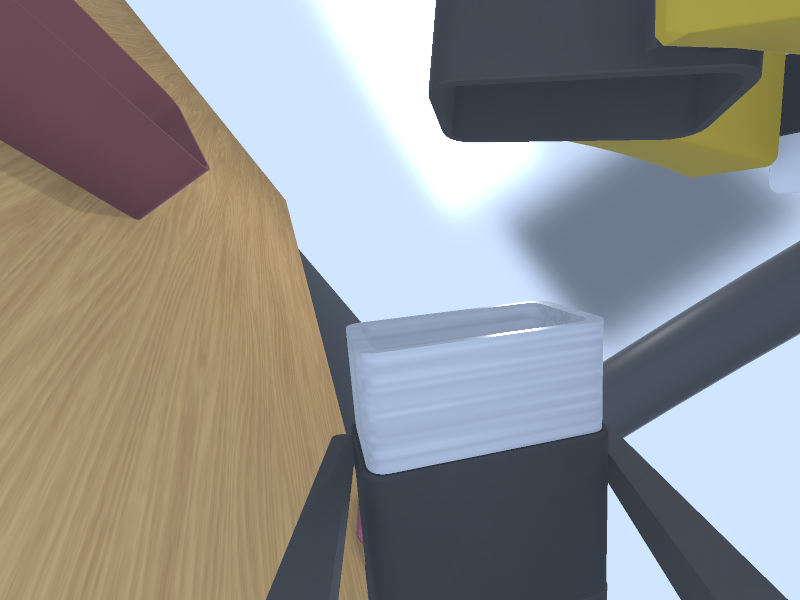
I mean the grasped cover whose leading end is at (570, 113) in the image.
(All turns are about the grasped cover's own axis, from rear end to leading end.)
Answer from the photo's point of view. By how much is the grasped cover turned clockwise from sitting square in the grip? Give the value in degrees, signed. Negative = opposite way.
-29
